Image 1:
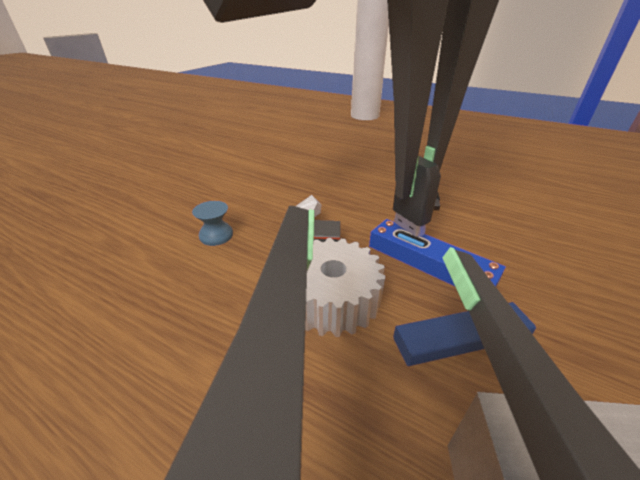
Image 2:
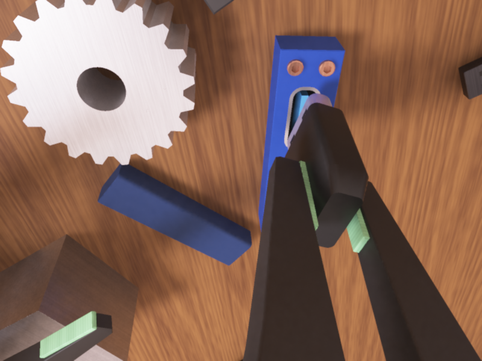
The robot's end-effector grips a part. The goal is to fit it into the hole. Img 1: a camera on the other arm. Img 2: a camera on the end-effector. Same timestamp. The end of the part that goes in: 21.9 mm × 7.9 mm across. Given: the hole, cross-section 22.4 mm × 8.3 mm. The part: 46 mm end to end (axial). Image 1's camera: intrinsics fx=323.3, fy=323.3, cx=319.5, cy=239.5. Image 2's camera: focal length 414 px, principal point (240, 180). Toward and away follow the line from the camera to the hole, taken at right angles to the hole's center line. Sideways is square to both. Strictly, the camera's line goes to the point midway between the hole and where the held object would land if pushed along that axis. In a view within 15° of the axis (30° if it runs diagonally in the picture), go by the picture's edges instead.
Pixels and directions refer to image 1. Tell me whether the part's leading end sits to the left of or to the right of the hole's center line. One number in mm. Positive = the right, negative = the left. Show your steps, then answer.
Tip at (409, 227), hole at (411, 238)
Gap along the axis ≈ 7.4 mm
Pushed straight in, it lands at (407, 236)
Its miss has a component of 4.3 px to the left
Scale that way ≈ 1.59 px/mm
Offset = 4.3 / 1.59 = 2.7 mm
So: -2.7
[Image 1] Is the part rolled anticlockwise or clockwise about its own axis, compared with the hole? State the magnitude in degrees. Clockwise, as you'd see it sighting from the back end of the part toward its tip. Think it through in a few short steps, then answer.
Across its tip, its midline runs from (396, 219) to (422, 235)
Matched to the hole, that would run from (393, 221) to (425, 233)
So it's rolled about 16° clockwise
So: Clockwise, 16 deg
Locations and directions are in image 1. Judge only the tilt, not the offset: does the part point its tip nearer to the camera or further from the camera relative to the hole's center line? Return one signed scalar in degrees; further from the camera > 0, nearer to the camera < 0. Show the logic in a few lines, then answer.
If it were straight, the part would be seen about 57° from end-on
It's seen about 53° from end-on
Its back end leans 57 - 53 = 4° nearer to the camera, so its tip points further from the camera
So: 4
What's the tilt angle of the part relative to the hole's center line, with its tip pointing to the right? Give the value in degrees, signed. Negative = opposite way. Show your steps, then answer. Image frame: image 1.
Tip at (409, 227)
30 mm back along its center line: (416, 186)
If it were straight, that would be at (417, 185)
The difference has a component of 0.9 px to the left
At about 1.77 px/mm, that's 0.9 / 1.77 = 0.5 mm
Its back end leans asin(0.5 / 30) = 1° that way, so its tip points to the right
So: 1
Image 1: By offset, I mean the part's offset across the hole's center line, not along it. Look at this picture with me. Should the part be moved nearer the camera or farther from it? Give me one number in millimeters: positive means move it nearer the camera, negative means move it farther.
+1.2 mm
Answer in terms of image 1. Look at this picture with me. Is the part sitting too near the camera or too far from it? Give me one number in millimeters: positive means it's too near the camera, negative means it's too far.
-1.2 mm
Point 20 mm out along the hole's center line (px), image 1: (416, 212)
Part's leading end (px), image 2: (307, 123)
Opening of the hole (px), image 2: (302, 119)
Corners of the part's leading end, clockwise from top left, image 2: (310, 90), (333, 97), (305, 152), (284, 146)
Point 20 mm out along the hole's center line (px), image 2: (313, 152)
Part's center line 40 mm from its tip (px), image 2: (328, 204)
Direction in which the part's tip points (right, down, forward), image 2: [0.00, -0.62, 0.79]
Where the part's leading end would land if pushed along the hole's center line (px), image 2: (303, 112)
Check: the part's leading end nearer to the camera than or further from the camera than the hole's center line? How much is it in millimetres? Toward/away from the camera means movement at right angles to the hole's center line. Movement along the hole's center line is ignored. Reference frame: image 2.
Nearer, 2.6 mm
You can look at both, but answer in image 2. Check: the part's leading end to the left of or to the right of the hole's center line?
Right
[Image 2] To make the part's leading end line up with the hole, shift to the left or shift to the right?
Left
